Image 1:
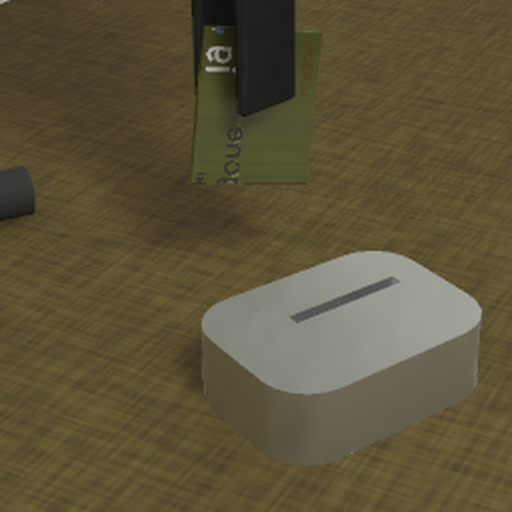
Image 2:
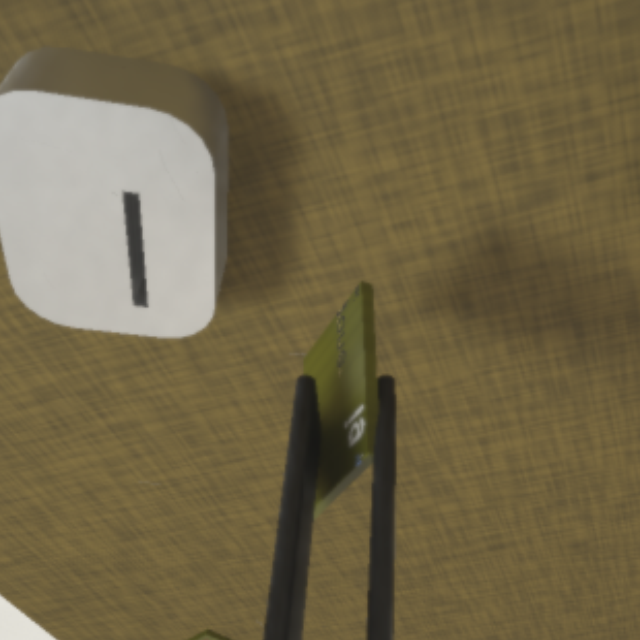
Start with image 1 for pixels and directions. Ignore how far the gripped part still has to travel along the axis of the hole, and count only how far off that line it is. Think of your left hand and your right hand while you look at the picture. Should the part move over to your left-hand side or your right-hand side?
It should move over to the right-hand side.
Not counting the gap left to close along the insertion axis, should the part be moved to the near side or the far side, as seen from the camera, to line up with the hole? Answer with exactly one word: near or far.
near
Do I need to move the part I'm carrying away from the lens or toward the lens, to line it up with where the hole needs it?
I need to move it toward the lens.
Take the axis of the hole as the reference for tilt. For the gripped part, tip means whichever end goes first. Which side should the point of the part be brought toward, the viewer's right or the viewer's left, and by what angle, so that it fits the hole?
The viewer's right, 6°
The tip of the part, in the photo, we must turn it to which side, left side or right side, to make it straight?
right
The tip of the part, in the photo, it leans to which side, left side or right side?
left
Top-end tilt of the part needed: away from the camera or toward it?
The top end needs tilting 10° toward the camera.
